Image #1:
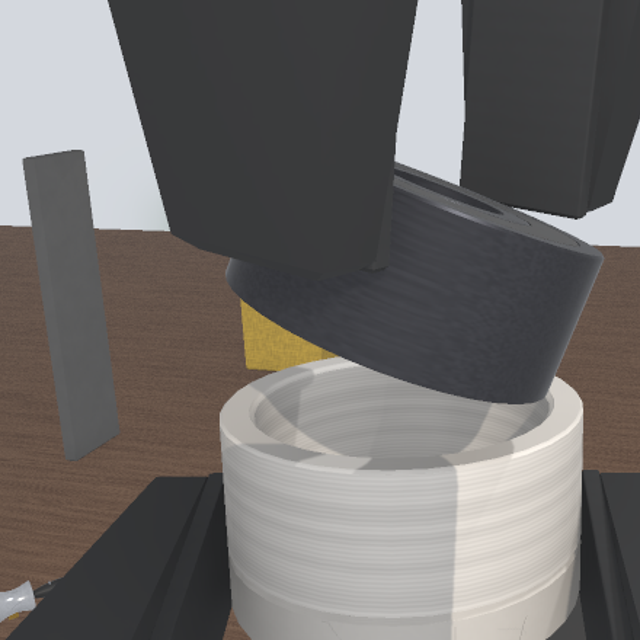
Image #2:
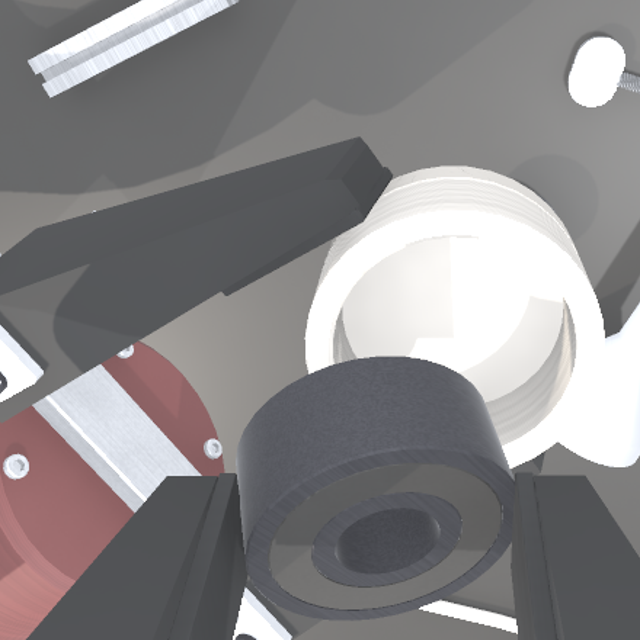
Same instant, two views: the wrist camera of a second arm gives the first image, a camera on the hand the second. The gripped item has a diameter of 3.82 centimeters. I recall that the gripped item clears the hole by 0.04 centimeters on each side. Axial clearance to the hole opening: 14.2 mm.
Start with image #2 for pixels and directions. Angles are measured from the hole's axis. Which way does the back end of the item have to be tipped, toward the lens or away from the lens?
Toward the lens
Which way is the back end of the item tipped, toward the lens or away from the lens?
Away from the lens
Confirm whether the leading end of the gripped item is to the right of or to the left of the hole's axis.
Left
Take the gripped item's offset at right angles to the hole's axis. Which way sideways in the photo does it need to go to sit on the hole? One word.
right
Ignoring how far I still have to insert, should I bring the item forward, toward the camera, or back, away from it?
I should bring it forward.
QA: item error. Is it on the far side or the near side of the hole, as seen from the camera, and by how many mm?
Far side, 9.5 mm
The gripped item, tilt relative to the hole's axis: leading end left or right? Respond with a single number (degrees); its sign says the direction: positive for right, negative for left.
-14
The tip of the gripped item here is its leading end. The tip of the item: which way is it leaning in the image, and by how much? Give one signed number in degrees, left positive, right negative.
14°
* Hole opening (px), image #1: [403, 399]
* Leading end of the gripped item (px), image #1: [390, 326]
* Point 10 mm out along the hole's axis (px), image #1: [401, 327]
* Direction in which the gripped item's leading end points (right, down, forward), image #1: [-0.36, 0.92, 0.16]
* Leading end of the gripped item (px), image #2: [366, 449]
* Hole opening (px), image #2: [454, 353]
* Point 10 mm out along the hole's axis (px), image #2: [456, 384]
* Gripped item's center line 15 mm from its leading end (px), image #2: [385, 532]
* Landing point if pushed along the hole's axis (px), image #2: [371, 402]
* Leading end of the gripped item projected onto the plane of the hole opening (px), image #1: [393, 444]
